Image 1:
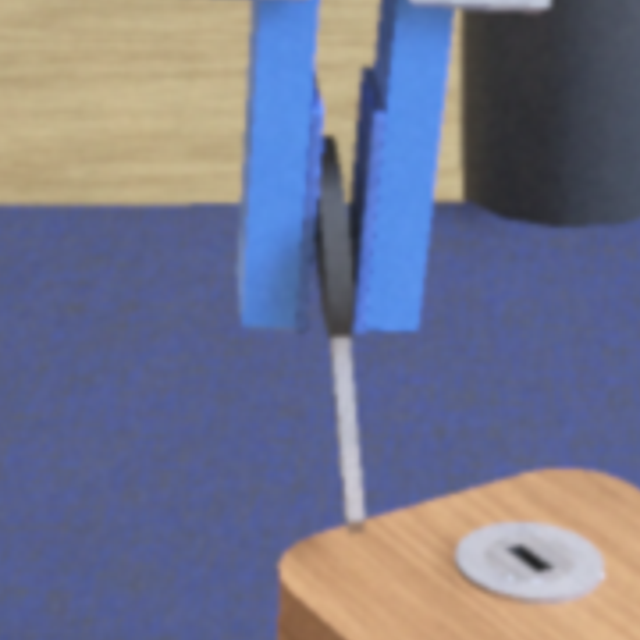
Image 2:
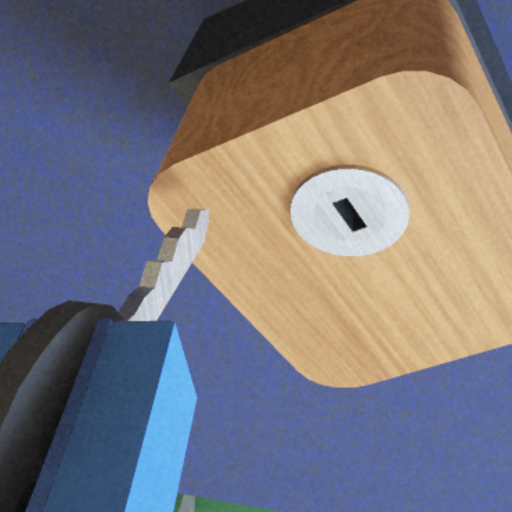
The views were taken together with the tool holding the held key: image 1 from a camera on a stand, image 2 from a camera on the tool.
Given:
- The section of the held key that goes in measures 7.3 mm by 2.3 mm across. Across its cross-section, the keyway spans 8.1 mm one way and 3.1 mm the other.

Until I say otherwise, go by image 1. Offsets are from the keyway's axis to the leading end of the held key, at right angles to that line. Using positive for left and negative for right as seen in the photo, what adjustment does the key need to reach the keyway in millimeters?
-25.5 mm
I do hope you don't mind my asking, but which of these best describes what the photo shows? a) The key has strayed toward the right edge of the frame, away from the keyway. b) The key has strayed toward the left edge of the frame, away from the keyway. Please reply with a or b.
b
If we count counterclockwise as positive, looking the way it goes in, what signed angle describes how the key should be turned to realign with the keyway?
28°
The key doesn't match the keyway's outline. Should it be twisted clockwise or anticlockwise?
anticlockwise
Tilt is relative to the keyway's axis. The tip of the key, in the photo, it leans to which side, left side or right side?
right
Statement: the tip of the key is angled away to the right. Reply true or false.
true
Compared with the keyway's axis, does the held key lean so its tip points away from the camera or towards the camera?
towards
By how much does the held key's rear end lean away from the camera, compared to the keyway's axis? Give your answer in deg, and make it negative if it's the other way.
8
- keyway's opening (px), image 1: x=529, y=558
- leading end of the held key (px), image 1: x=355, y=531
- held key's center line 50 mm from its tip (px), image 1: x=325, y=185
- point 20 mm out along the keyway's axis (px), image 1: x=542, y=435
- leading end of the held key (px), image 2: x=202, y=214
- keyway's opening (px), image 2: x=350, y=215
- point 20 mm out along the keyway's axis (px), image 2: x=344, y=305
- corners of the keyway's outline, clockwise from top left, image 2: x=331, y=203, x=347, y=197, x=367, y=226, x=352, y=232
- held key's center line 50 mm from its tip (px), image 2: x=17, y=494
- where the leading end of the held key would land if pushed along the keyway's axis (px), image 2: x=206, y=200
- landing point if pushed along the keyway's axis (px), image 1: x=354, y=551
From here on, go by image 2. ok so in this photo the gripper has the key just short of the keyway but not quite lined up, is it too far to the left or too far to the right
too far to the left
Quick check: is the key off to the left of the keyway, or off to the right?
It's off to the left.
